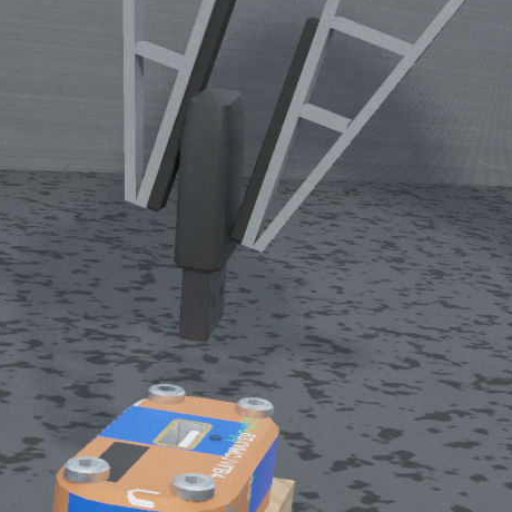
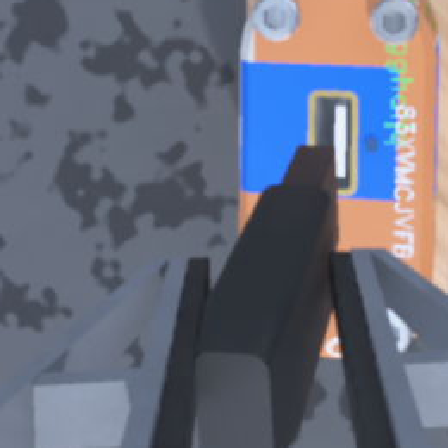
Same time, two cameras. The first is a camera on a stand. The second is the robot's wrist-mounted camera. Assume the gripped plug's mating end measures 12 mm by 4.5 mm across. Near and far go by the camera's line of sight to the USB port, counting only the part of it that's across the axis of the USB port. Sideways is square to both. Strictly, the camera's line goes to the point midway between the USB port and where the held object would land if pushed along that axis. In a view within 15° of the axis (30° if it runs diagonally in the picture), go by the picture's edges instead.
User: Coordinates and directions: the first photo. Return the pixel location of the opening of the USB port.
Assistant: (183, 434)
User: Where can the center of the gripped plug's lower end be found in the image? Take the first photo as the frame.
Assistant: (201, 327)
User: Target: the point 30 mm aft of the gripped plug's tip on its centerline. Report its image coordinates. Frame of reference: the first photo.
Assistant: (213, 146)
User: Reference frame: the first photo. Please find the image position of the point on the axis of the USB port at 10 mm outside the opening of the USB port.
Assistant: (190, 375)
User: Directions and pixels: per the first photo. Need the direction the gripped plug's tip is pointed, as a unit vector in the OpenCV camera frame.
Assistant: [-0.12, 0.94, 0.31]
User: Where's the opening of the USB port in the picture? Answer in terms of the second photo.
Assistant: (332, 143)
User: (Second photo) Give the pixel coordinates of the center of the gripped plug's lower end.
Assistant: (318, 193)
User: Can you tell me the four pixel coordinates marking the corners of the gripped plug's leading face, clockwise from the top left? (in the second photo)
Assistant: (297, 143), (336, 145), (340, 241), (302, 240)
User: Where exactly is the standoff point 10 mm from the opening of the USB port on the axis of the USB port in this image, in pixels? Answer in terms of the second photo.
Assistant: (320, 164)
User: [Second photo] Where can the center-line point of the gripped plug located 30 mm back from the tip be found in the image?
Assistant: (257, 354)
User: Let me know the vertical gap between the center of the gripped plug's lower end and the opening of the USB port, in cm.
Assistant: 1.84 cm
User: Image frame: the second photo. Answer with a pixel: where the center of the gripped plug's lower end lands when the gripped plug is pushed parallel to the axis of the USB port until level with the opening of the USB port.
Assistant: (340, 150)
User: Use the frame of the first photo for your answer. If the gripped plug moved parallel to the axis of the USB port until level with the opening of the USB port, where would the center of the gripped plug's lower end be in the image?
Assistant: (188, 436)
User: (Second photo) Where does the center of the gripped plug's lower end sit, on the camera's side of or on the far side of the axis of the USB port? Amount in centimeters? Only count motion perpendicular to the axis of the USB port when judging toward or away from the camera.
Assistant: far side, 0.03 cm
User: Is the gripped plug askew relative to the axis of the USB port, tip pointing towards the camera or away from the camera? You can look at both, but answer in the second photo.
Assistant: towards
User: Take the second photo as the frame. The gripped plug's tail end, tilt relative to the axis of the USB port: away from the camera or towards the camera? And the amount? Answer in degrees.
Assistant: away, 8.1°
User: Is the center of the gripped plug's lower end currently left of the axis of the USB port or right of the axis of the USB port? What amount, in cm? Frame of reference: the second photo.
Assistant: right, 0.14 cm
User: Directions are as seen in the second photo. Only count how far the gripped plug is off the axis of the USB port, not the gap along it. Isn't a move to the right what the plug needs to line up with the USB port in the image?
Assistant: No
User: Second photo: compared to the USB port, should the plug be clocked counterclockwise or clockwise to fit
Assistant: clockwise
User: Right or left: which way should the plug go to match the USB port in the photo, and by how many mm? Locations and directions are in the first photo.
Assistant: Left, 0.9 mm
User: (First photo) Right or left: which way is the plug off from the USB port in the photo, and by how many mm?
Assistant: Right, 0.9 mm
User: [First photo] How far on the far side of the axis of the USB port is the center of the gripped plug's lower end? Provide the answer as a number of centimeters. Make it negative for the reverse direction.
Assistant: -0.12
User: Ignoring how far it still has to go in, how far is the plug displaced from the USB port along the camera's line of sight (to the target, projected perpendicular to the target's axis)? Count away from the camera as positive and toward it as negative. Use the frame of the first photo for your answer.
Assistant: -1.2 mm
